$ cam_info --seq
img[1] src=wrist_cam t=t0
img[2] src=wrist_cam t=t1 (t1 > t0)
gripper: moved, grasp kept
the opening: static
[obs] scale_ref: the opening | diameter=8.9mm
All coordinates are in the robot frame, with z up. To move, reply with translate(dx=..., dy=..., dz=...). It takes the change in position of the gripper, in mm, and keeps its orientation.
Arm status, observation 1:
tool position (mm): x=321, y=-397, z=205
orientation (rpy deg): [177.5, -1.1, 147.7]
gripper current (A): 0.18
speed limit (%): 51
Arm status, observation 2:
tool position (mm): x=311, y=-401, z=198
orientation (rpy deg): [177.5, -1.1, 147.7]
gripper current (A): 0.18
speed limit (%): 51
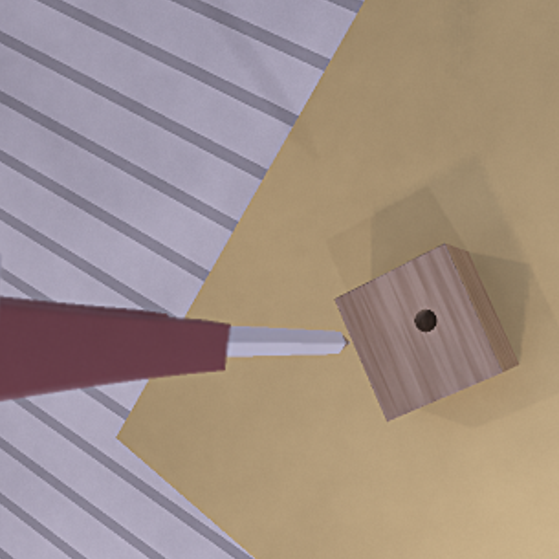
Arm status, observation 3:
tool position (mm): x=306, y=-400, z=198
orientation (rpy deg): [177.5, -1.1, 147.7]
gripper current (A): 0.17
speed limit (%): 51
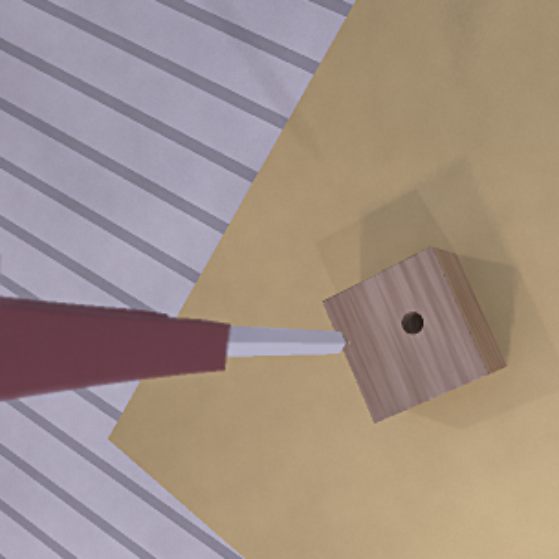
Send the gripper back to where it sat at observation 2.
translate(dx=5, dy=-1, dz=0)
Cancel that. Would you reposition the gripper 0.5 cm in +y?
translate(dx=0, dy=5, dz=0)
